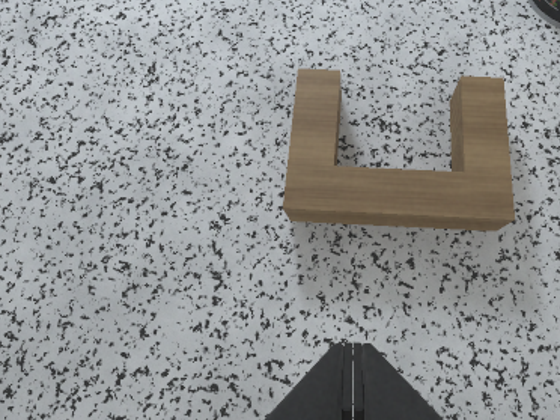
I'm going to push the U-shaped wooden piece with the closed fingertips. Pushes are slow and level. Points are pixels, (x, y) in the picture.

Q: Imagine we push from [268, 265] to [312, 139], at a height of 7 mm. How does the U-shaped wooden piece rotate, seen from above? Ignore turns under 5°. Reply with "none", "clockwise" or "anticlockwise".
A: clockwise
